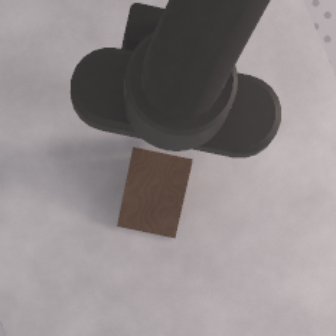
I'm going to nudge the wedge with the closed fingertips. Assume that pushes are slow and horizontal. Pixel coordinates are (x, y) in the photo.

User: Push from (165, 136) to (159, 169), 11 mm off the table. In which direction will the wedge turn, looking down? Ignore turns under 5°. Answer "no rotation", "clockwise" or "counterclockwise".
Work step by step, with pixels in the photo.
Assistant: In the photo, it goes mostly down.
The center of mass is at (156, 184).
The push's line passes through the center of mass.
Pushing down, through the center of mass, slides it with almost no turn.
Answer: no rotation
